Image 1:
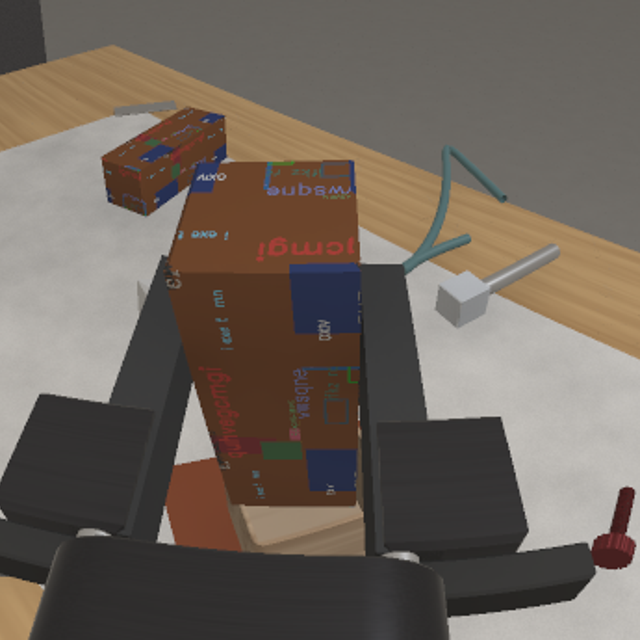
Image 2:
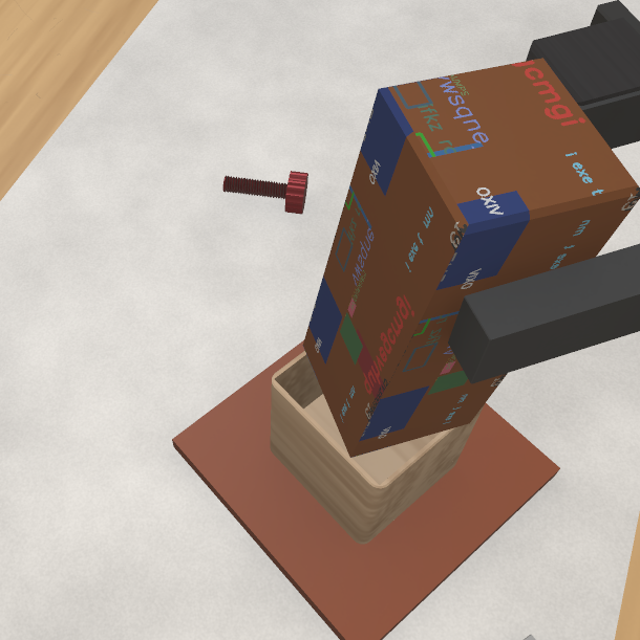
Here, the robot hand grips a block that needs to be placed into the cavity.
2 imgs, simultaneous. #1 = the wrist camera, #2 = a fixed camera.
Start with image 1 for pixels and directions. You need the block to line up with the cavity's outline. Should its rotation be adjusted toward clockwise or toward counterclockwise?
It should be adjusted toward counterclockwise.

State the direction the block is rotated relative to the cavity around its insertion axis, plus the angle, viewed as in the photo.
clockwise, 21°

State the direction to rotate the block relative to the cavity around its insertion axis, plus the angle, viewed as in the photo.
counterclockwise, 21°

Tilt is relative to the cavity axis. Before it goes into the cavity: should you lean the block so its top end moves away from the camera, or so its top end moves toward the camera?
away

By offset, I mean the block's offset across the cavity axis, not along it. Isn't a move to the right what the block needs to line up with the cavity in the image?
Yes

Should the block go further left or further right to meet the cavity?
right

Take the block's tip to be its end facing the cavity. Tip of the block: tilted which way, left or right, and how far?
3° to the right

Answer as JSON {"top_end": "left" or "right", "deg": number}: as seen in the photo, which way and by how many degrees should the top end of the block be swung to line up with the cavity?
{"top_end": "right", "deg": 3}
